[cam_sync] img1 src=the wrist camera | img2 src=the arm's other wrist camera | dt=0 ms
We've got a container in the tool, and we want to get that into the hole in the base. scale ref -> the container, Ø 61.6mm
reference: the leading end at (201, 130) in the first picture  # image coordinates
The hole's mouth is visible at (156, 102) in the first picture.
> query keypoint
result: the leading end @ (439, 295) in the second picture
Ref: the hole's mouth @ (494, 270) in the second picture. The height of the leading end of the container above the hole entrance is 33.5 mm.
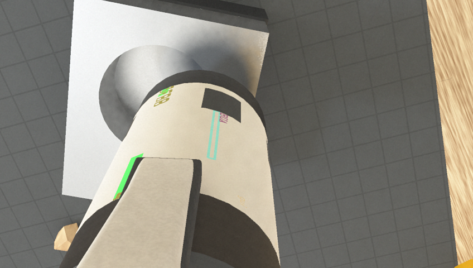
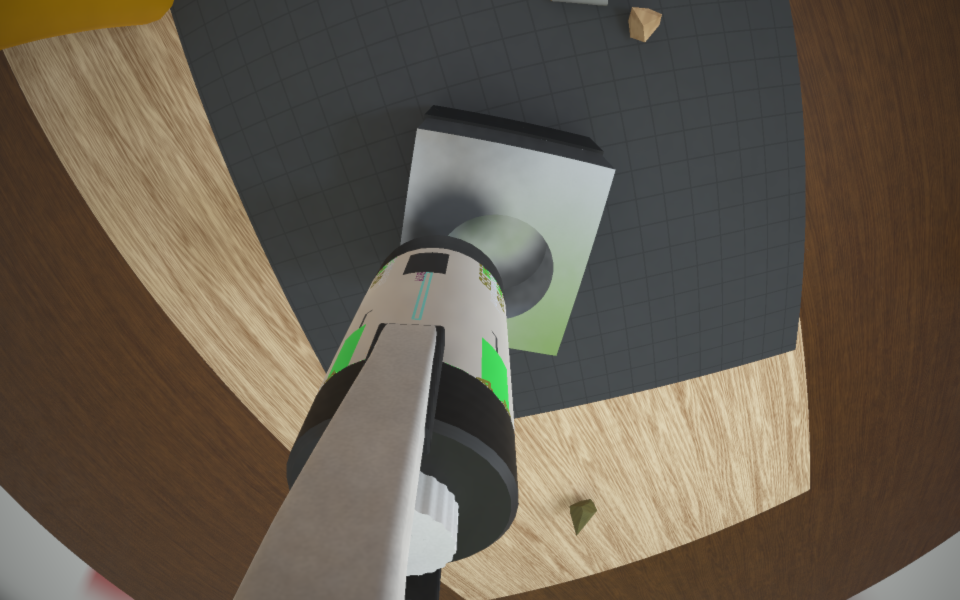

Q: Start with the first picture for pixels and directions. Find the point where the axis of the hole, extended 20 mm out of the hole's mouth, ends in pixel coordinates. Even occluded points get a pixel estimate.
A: (150, 115)
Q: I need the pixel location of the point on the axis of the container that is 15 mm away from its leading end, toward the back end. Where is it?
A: (198, 144)
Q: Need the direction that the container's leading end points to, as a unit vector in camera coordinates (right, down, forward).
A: [0.01, -0.44, 0.90]
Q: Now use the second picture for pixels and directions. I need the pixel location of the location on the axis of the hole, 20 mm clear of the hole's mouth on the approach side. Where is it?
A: (495, 287)
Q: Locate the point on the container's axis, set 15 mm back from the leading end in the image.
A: (436, 310)
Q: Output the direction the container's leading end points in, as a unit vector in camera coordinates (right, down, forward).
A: [0.01, -0.44, 0.90]
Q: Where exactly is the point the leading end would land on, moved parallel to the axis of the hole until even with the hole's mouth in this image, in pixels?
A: (445, 265)
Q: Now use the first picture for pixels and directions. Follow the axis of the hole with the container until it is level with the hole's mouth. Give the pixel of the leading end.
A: (205, 107)
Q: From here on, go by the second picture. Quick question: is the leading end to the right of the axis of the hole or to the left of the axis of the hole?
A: Left
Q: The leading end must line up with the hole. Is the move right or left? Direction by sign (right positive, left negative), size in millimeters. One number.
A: +26.6
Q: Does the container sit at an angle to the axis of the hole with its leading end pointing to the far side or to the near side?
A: Far side
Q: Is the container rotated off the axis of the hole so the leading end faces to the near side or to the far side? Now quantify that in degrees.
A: 4° to the far side
